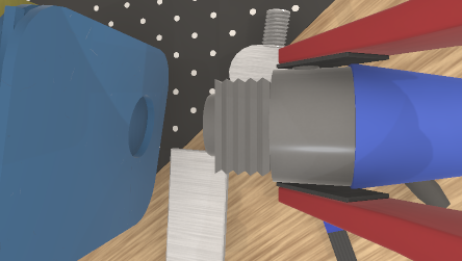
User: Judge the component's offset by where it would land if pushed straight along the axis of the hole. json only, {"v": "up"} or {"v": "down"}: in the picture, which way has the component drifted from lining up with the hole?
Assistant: {"v": "up"}
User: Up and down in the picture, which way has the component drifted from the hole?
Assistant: Up
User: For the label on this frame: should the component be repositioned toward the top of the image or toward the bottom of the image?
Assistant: Bottom
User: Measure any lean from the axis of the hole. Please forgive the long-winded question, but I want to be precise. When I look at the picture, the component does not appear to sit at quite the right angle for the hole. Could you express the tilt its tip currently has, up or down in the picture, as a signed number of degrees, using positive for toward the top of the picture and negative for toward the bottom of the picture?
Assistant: -9°
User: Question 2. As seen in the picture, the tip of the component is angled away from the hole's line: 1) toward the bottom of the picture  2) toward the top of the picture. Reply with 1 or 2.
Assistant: 1
